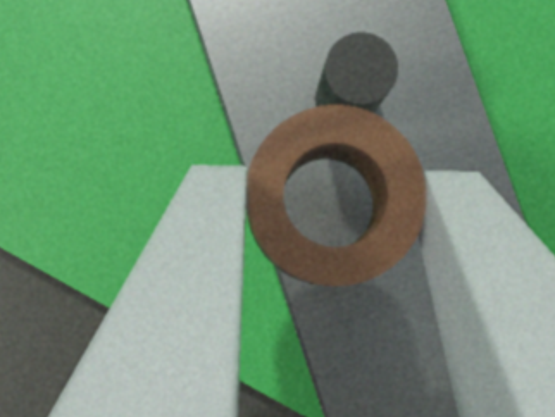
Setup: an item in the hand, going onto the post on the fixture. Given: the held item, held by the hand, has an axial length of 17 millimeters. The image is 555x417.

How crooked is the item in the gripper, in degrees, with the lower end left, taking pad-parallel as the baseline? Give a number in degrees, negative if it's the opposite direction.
-0.1

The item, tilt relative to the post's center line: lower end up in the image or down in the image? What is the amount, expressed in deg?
0.0 degrees

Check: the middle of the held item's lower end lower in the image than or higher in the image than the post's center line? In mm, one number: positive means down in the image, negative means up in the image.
+19.4

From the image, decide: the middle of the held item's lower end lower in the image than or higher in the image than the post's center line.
lower

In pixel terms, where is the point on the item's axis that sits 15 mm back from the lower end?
[334, 195]

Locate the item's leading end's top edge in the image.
[325, 126]

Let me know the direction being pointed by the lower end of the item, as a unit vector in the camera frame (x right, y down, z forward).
[0.02, 0.12, 0.99]

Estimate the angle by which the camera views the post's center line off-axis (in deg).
13.3 degrees

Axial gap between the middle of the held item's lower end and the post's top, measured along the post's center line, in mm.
Unclear from nearly end-on: probably 0 to 11 mm. A side view would settle it.

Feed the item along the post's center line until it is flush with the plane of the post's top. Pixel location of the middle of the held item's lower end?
[324, 206]
